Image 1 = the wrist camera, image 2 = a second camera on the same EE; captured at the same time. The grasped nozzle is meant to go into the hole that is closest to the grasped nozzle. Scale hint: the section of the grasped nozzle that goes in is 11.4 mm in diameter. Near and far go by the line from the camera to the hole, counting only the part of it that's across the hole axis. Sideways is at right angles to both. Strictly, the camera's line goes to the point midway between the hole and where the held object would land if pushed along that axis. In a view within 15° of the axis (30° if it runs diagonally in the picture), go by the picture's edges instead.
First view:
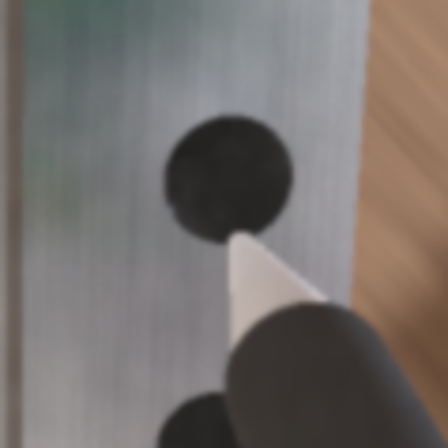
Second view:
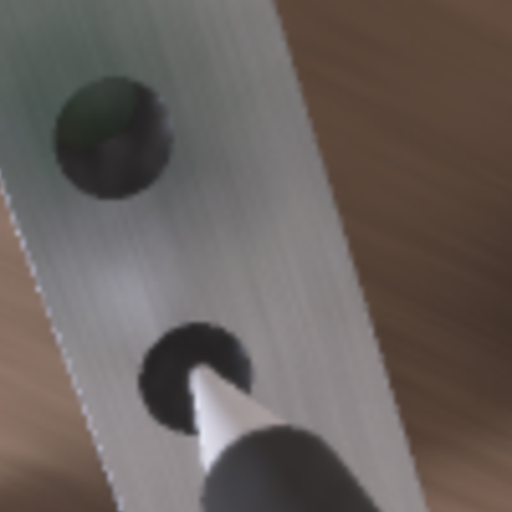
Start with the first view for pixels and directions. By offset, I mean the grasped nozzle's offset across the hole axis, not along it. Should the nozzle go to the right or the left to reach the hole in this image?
The right
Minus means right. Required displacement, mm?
-2.1 mm
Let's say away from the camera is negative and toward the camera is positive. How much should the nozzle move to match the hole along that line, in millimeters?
+2.9 mm
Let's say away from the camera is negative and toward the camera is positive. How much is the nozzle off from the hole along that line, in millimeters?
-2.9 mm
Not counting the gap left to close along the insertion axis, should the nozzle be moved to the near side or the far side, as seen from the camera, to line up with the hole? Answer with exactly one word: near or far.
near
